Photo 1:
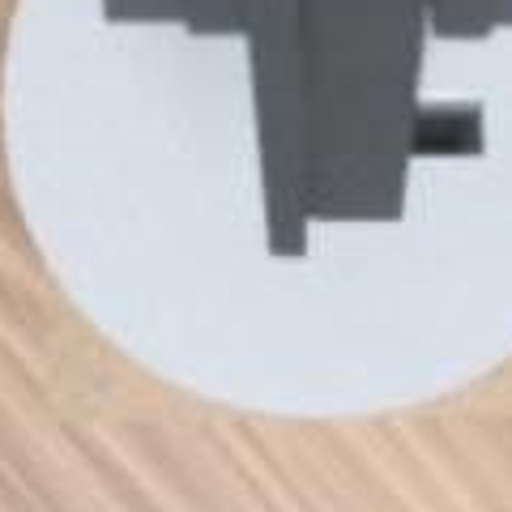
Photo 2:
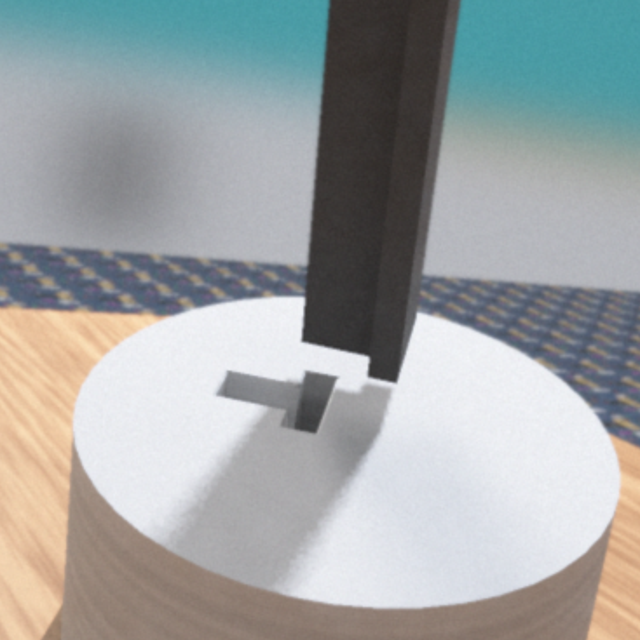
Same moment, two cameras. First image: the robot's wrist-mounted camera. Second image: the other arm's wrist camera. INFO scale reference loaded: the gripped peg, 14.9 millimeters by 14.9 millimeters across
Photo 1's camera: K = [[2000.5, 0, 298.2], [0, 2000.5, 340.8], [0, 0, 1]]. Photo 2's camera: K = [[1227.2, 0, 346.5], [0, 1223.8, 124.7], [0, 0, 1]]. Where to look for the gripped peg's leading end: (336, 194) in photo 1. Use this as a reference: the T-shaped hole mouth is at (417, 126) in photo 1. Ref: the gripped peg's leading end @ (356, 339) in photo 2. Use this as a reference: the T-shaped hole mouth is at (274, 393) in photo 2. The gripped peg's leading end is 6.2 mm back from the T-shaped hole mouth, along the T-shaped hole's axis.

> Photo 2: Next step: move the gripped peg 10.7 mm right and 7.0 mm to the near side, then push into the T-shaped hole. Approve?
Not yet. That move goes the wrong way. Swing the gripped peg's back end 11° to the far side, pivoting on its tip. Move the gripped peg 10.7 mm left and 7.0 mm to the near side. Then slide it straight in.
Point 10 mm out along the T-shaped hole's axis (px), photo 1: (421, 113)
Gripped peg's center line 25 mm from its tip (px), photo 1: (337, 119)
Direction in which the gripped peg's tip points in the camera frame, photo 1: [0.01, 0.23, 0.97]
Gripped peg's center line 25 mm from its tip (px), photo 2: (372, 194)
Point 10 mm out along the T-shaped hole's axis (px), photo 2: (281, 330)
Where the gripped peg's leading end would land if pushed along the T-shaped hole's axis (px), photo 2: (351, 377)
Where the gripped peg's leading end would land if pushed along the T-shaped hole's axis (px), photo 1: (335, 199)
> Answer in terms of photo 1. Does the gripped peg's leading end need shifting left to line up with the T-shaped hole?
No
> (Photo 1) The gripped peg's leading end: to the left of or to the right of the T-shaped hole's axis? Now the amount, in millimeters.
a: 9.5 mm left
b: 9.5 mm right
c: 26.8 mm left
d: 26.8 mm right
a
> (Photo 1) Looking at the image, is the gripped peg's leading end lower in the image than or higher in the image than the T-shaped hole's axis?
Lower
